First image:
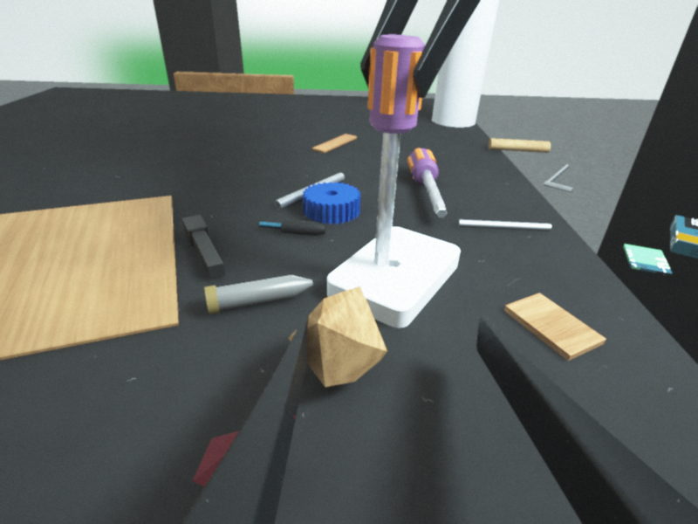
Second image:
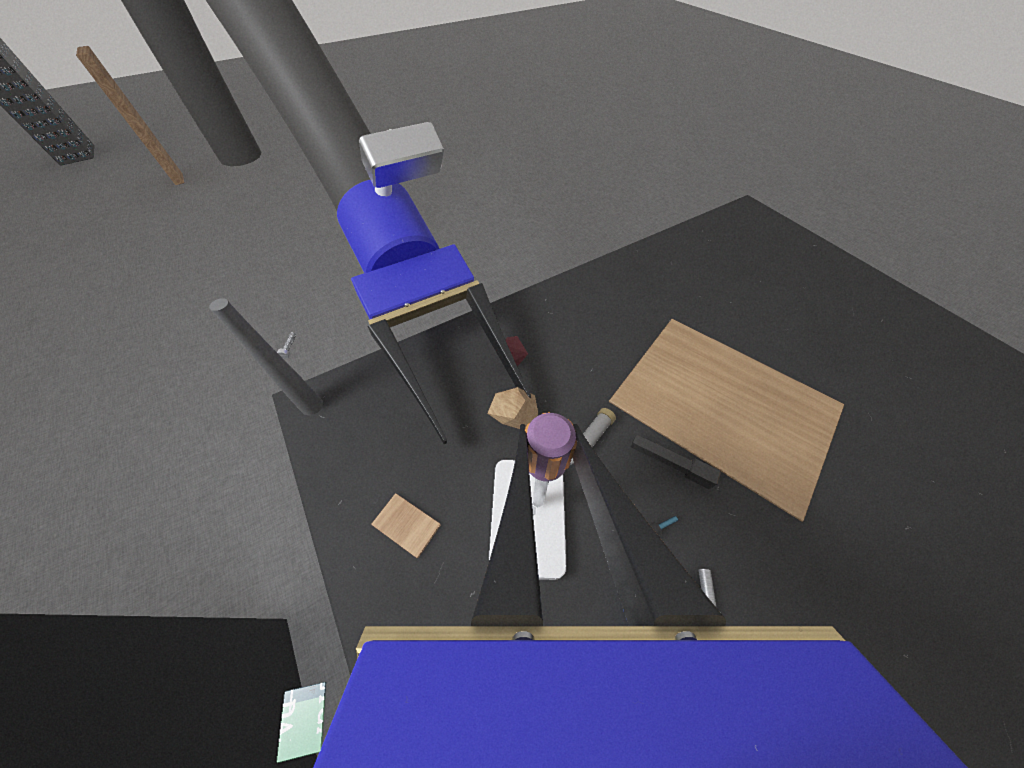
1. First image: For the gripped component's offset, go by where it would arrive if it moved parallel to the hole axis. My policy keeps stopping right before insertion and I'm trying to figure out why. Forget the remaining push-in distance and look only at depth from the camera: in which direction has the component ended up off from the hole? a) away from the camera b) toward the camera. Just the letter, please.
b
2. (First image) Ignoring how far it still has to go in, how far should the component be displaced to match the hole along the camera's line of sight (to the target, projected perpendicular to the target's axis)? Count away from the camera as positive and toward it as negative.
+3.2 mm
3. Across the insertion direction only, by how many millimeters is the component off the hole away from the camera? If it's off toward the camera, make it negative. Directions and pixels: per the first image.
-3.2 mm
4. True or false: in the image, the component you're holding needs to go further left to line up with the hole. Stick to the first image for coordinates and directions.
False
